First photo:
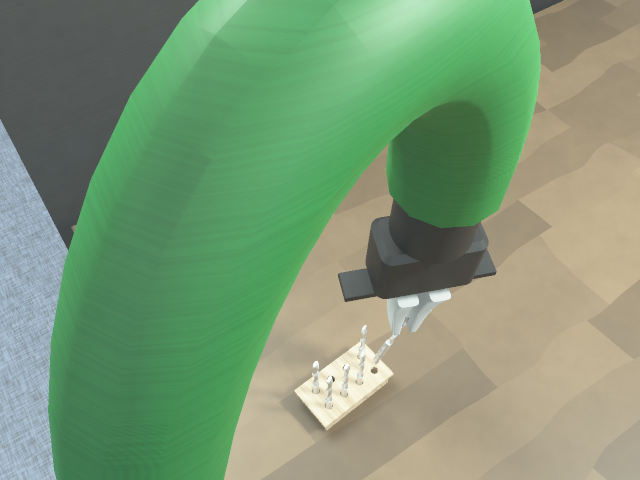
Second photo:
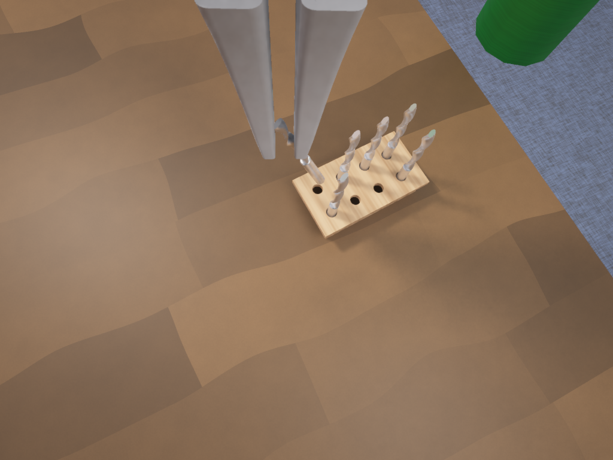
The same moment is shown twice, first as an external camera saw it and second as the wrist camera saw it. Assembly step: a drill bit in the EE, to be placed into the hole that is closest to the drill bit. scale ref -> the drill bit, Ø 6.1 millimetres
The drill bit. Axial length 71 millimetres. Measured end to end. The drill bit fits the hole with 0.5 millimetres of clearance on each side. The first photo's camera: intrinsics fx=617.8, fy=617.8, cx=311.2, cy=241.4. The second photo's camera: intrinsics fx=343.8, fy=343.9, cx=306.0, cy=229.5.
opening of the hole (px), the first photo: (374, 370)
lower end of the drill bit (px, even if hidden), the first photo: (374, 362)
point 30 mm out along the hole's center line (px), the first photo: (376, 354)
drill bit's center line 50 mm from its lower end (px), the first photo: (397, 330)
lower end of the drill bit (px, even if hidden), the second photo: (320, 180)
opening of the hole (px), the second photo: (317, 189)
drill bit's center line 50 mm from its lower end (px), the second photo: (293, 144)
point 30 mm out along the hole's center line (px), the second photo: (321, 168)
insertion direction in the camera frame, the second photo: [-0.05, 0.29, 0.96]
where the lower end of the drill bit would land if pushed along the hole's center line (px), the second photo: (318, 189)
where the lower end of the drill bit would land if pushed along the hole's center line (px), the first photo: (373, 369)

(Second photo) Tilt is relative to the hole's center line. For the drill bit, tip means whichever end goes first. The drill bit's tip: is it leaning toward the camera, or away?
away

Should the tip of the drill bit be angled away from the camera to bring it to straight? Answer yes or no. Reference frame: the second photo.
no

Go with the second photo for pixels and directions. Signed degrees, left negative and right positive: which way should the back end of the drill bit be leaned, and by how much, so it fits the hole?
+19°

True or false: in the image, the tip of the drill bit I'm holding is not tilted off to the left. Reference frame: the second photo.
True

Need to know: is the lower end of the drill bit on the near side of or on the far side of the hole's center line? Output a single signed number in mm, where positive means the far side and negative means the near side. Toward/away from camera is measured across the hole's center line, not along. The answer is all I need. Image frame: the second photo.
-1
